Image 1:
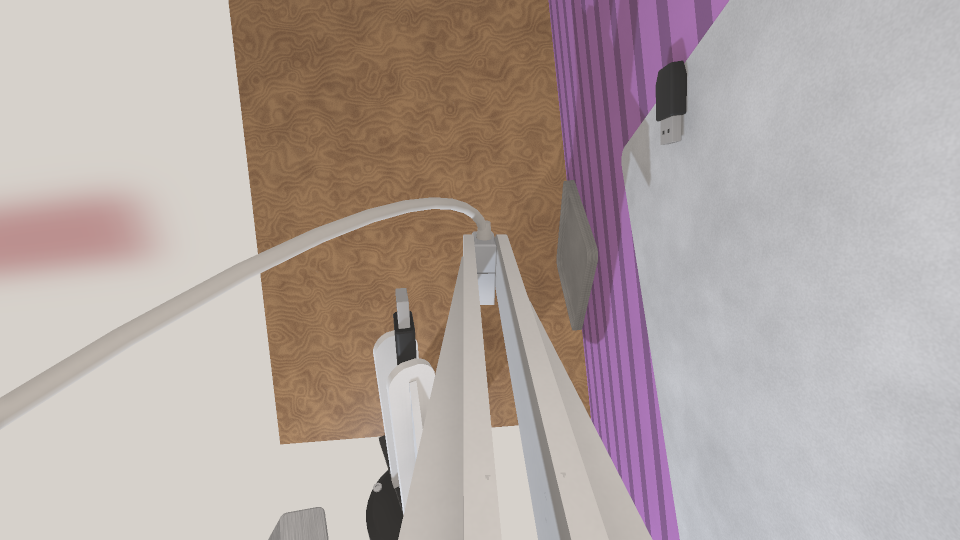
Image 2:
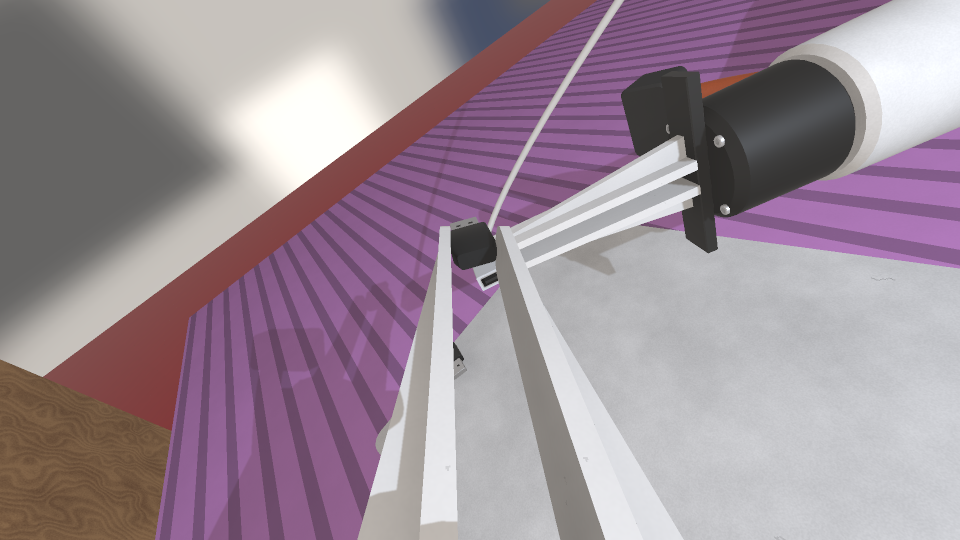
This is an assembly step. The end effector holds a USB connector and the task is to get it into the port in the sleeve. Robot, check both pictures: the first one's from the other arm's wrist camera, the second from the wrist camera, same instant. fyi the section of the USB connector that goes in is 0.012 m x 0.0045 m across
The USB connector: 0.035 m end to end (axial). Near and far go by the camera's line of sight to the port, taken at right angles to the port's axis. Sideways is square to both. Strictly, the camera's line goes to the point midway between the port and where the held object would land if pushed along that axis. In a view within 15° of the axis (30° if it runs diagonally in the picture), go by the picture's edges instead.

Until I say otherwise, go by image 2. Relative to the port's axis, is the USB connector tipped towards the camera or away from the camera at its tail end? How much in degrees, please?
0 degrees
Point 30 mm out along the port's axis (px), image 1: [480, 356]
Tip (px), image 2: [463, 224]
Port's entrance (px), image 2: [494, 277]
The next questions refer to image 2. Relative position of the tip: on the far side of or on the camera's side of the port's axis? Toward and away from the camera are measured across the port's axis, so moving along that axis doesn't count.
Camera's side
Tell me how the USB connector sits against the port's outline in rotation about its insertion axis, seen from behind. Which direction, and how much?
Clockwise, 12 degrees
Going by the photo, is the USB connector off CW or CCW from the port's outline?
It's off 12° CW.
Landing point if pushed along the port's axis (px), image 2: [463, 224]
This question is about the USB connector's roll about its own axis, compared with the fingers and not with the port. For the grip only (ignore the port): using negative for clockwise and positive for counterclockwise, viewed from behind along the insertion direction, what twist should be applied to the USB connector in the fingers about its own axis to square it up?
-14°
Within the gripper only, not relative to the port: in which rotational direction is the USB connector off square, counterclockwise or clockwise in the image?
Counterclockwise
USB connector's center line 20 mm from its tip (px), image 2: [470, 241]
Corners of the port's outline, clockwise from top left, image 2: [480, 279], [503, 268], [507, 276], [484, 287]
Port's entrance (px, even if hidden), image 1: [482, 295]
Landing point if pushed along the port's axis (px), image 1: [401, 294]
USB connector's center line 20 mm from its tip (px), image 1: [404, 337]
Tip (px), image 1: [401, 294]
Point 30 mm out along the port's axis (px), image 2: [509, 312]
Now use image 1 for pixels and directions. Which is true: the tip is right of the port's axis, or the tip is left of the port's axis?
Left
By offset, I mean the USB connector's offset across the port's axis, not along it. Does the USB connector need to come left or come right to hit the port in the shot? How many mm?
Right, 32 mm
